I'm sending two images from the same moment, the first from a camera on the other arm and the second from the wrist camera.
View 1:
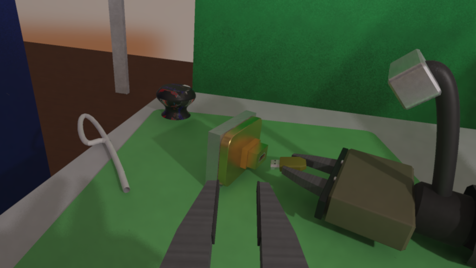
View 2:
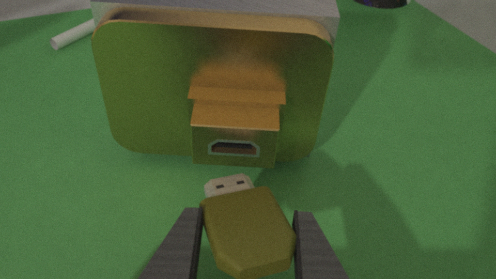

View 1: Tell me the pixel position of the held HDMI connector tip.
[270, 164]
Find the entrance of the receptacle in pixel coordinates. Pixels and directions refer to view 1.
[262, 157]
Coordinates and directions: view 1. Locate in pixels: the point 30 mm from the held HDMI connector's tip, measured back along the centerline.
[301, 164]
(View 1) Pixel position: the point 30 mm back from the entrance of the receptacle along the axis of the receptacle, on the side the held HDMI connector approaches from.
[289, 166]
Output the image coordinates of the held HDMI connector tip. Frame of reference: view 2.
[226, 181]
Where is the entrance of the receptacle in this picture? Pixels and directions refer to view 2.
[234, 148]
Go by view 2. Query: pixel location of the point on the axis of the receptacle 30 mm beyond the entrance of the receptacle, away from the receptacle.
[227, 228]
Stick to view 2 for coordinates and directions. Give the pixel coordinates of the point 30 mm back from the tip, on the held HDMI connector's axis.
[259, 255]
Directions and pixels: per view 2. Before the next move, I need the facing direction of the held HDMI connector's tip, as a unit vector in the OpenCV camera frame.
[-0.30, -0.52, 0.80]
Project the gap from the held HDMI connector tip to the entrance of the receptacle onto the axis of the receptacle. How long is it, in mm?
10.9 mm
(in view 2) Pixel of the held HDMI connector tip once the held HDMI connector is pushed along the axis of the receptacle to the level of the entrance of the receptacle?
[228, 155]
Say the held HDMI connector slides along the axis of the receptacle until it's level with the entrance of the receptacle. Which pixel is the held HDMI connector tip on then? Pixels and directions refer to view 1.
[261, 160]
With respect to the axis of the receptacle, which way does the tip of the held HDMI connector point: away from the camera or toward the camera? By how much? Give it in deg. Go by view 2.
Away, 12 degrees
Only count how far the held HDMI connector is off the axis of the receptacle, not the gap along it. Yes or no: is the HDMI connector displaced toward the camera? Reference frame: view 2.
No
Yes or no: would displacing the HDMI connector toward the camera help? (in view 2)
Yes
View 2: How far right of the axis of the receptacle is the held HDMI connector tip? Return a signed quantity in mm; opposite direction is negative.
-1.4
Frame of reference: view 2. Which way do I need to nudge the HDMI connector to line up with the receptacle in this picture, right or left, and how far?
Right, 1.4 mm
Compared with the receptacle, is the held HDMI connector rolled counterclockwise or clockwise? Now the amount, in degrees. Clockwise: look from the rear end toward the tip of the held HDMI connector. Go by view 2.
Counterclockwise, 2 degrees
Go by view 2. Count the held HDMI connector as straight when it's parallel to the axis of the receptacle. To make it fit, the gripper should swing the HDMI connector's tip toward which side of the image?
Right
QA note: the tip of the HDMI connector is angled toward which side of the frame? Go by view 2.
Left
